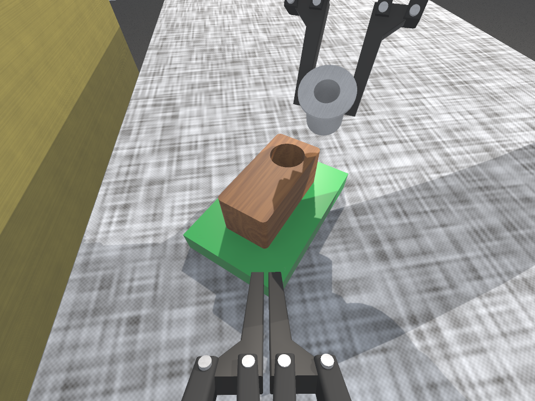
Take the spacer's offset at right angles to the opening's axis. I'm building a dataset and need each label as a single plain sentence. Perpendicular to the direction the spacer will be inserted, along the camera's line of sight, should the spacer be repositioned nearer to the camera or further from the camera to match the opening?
It should be repositioned nearer to the camera.
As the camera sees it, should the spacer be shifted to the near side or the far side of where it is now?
the near side
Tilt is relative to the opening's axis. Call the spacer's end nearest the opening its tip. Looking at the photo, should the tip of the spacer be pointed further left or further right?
It should be pointed further left.
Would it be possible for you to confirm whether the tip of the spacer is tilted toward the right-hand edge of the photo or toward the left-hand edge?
It is tilted toward the right-hand edge.
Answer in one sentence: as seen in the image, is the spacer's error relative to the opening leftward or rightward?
Its error is rightward.
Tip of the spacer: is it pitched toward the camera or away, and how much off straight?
Away, 29°
